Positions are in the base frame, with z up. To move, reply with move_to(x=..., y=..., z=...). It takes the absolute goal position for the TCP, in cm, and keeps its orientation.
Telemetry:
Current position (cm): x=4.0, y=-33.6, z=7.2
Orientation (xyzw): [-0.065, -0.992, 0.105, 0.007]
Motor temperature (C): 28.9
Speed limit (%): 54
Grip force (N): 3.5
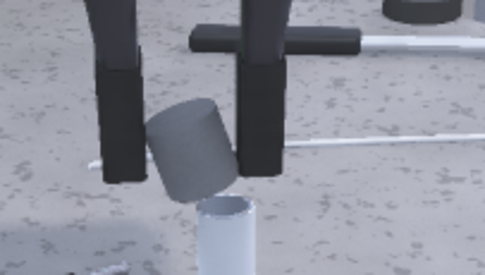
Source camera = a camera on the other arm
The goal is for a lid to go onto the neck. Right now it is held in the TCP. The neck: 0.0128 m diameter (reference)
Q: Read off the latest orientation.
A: [-0.065, -0.992, 0.105, 0.007]

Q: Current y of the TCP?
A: -33.6 cm

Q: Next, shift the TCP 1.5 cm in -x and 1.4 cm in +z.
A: move_to(x=2.5, y=-33.6, z=8.6)

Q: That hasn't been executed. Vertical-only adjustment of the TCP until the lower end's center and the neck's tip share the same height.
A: move_to(x=4.0, y=-33.6, z=6.7)
